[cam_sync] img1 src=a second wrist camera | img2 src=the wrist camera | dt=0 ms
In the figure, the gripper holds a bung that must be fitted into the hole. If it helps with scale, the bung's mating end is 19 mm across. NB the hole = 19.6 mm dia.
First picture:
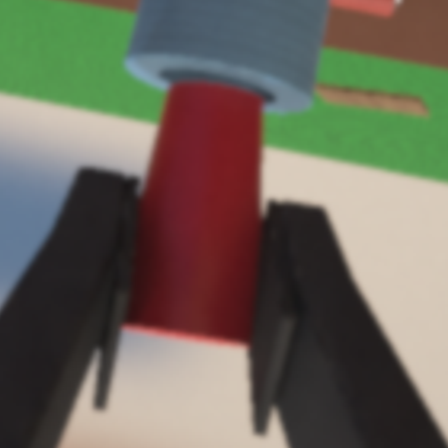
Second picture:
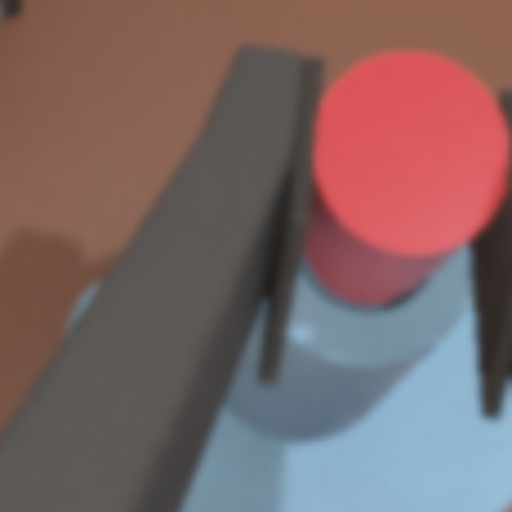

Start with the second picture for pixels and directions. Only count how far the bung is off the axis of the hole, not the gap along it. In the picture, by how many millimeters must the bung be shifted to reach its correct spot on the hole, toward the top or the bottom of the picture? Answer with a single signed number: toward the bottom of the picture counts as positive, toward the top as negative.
-1.3 mm
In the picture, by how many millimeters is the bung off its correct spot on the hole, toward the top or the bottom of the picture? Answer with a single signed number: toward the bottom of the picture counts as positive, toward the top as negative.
+1.3 mm
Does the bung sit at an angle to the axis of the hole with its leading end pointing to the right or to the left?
Right
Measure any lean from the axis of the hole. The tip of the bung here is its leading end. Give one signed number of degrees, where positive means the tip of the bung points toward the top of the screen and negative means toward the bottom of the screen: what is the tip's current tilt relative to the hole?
3
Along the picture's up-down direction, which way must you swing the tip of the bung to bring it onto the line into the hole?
Downward
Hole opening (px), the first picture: (216,86)
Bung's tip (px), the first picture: (215,96)
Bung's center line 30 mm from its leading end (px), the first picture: (188,294)
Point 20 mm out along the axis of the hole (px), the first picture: (190,212)
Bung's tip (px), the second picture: (367,235)
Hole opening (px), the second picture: (365,228)
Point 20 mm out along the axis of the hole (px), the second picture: (400,176)
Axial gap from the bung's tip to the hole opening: 1.8 mm
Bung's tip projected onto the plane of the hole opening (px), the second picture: (364,239)
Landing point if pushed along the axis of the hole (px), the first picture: (218,85)
